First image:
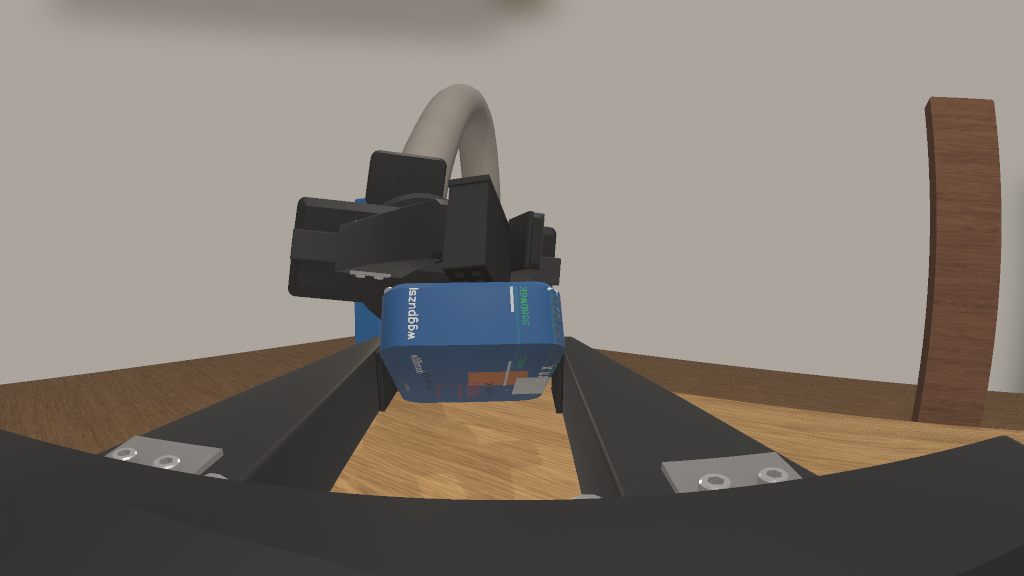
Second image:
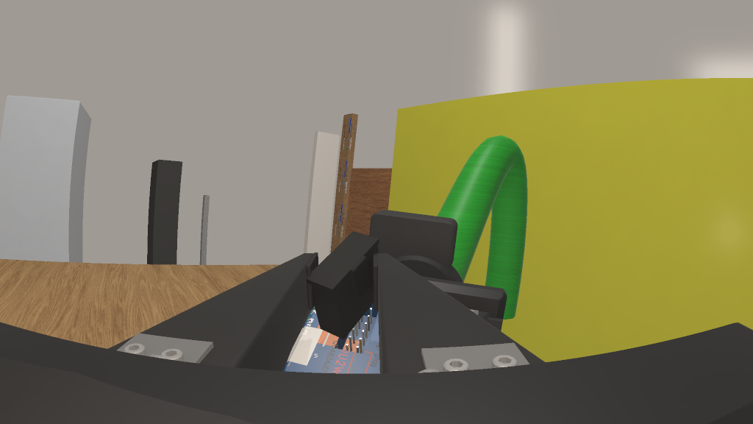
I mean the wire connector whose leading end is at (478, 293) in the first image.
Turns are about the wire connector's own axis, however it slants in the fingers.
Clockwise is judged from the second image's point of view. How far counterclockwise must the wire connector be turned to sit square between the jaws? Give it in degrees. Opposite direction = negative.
30.8

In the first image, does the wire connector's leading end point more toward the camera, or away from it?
Toward

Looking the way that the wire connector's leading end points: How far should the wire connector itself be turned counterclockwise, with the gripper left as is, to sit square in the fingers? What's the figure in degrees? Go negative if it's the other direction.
30.8

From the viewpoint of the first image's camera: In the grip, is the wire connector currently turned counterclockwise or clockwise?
Counterclockwise

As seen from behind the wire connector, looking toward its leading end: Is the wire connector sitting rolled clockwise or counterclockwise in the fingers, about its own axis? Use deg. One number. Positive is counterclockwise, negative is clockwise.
-30.8
